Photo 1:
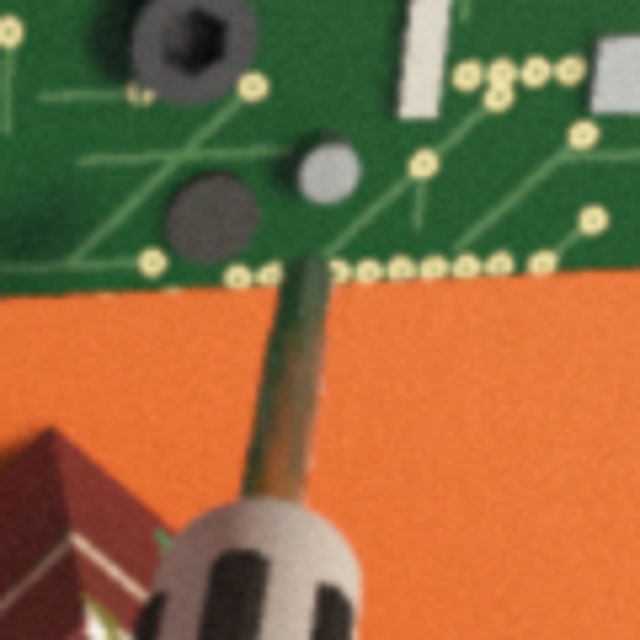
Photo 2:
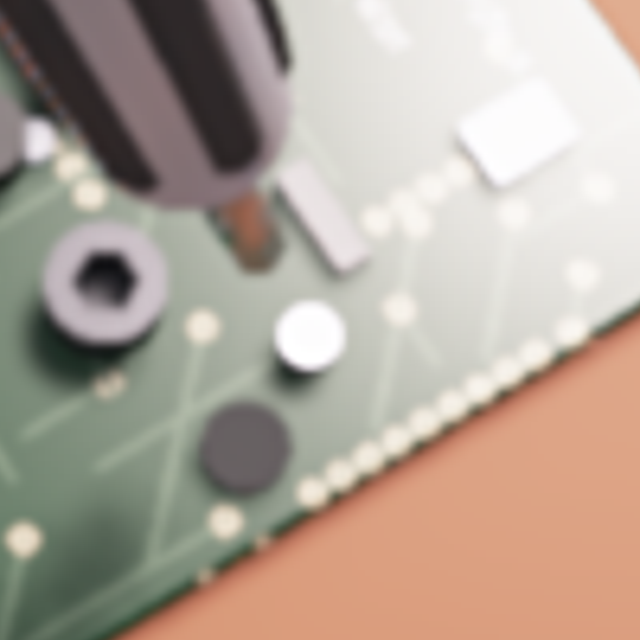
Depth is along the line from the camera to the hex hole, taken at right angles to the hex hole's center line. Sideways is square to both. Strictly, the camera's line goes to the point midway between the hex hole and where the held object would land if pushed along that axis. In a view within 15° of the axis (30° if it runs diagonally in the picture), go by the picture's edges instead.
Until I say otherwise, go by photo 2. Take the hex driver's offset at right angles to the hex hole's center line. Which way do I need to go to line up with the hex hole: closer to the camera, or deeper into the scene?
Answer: Deeper into the scene.
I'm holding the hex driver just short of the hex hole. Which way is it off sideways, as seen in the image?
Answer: Right.
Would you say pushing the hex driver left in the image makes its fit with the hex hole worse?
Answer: No
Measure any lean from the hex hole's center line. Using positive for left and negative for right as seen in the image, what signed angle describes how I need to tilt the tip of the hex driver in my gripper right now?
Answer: 8°
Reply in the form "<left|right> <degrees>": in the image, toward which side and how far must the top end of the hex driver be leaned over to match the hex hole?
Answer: right 8
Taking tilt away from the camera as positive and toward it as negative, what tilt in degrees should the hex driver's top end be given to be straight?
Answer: +9°
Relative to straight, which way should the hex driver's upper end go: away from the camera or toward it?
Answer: Its upper end should go away from the camera.
